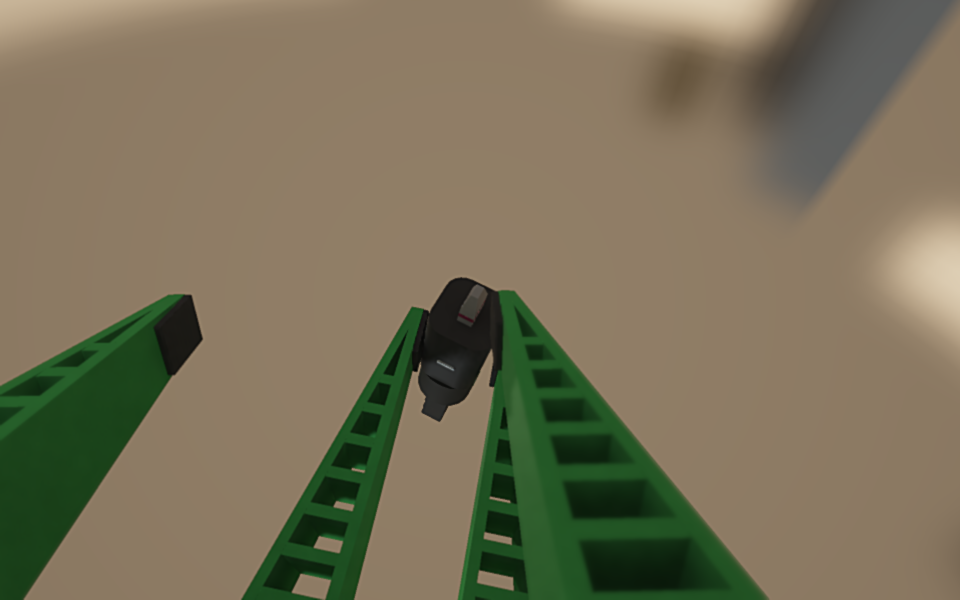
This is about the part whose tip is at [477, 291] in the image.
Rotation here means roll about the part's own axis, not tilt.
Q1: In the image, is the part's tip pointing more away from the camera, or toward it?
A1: toward
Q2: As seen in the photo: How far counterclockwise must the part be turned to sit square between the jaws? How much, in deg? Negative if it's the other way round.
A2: 14.3
